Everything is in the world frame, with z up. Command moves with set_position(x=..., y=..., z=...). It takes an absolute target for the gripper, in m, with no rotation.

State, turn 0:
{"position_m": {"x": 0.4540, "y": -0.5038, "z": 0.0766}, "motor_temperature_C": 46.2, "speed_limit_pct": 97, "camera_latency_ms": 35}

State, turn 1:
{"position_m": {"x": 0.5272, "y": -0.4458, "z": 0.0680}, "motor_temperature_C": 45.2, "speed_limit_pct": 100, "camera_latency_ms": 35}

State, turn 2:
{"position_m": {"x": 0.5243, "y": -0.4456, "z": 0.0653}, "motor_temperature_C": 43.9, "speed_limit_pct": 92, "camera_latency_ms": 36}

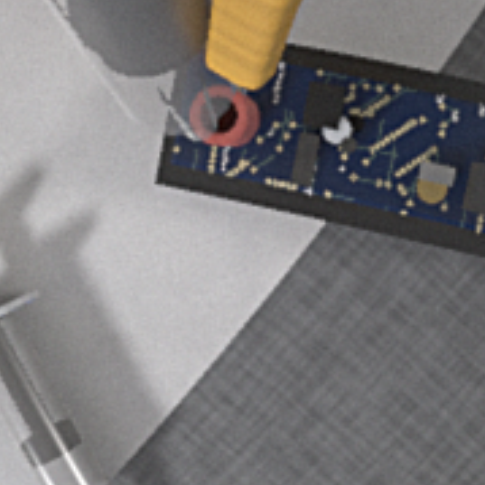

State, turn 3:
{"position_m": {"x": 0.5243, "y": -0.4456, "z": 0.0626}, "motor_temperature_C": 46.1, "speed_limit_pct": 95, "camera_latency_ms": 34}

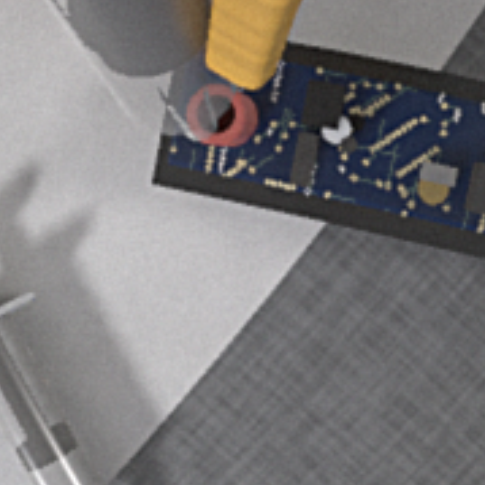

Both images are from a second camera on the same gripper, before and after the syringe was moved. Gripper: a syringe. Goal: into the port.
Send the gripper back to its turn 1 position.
set_position(x=0.5272, y=-0.4458, z=0.0680)

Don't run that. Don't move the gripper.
set_position(x=0.5243, y=-0.4456, z=0.0626)
